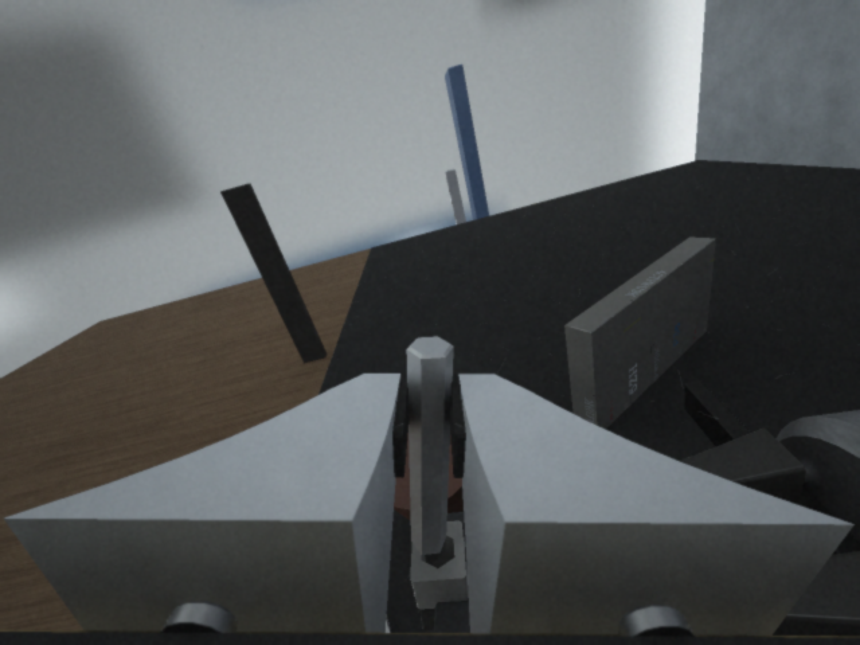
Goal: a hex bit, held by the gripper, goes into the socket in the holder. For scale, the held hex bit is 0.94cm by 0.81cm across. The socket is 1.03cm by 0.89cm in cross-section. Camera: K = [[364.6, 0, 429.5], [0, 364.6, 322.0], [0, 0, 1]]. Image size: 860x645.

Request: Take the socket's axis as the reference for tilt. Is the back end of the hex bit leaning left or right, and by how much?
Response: Right, 7.7°
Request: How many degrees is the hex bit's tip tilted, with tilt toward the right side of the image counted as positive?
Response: -7.7°
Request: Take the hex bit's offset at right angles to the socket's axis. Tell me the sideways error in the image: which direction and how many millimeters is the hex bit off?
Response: Left, 1.9 mm
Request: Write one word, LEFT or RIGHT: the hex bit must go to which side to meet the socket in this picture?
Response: RIGHT
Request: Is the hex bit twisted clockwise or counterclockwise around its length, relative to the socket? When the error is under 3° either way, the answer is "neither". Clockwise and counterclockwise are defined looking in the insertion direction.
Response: clockwise
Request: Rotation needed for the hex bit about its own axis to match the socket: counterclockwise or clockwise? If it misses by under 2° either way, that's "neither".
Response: counterclockwise
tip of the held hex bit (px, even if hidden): (428,540)
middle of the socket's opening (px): (437,549)
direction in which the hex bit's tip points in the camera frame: [-0.01, 0.91, 0.42]
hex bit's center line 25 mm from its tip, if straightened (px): (415,472)
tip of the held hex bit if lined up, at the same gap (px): (435,538)
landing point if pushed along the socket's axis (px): (430,550)
